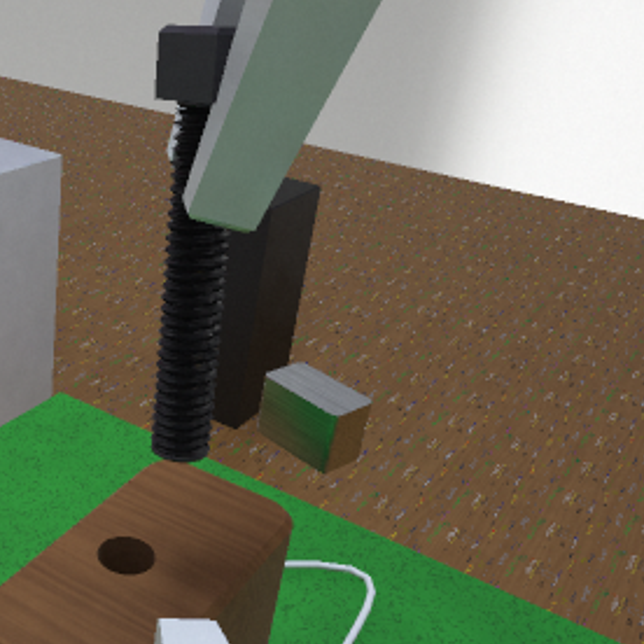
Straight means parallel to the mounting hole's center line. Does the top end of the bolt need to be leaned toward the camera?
Yes

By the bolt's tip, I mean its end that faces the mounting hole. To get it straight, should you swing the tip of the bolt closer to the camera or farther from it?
farther

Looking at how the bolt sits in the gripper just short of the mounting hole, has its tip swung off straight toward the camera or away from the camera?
Its tip has swung 8.1° toward the camera.

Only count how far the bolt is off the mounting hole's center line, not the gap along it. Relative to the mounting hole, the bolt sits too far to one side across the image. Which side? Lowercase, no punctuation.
right

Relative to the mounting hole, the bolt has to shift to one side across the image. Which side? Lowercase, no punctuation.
left

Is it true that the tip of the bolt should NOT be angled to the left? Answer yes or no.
no

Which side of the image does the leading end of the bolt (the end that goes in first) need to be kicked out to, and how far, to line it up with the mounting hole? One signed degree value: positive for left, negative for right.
2.0°
